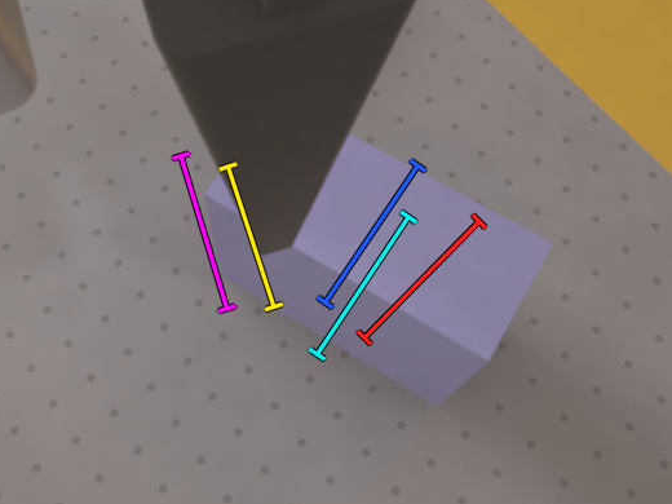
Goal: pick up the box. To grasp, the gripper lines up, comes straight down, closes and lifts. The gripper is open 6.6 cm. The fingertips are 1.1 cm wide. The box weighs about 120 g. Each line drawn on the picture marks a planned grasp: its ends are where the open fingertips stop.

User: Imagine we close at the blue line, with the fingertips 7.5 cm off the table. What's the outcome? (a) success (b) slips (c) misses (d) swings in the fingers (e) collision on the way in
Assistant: a
